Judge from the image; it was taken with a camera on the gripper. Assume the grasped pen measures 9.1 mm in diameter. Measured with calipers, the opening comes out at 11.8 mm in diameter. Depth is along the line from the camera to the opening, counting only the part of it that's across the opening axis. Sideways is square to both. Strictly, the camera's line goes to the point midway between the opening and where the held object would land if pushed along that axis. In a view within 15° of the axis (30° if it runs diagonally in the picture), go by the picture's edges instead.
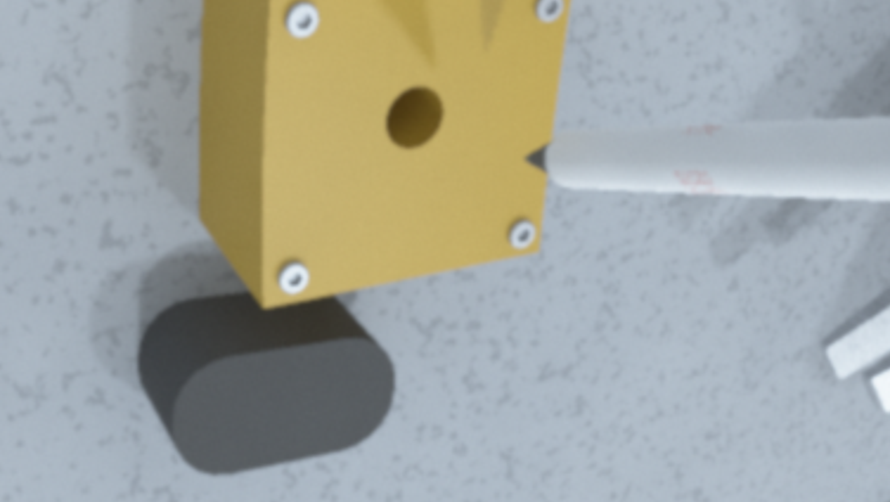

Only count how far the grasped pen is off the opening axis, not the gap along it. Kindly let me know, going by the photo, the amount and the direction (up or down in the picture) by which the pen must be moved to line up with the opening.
Down, 5.8 mm

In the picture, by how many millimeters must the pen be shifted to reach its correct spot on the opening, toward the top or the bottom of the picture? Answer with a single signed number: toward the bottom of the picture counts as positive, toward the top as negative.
+5.8 mm

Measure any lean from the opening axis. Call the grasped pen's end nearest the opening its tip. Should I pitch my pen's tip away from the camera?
No.

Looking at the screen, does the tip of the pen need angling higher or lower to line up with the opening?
Higher

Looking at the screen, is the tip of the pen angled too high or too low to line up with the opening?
Too low

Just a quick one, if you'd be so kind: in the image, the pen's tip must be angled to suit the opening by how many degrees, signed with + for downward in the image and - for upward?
-14.2°

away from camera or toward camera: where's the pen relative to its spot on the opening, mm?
away from camera, 9.1 mm
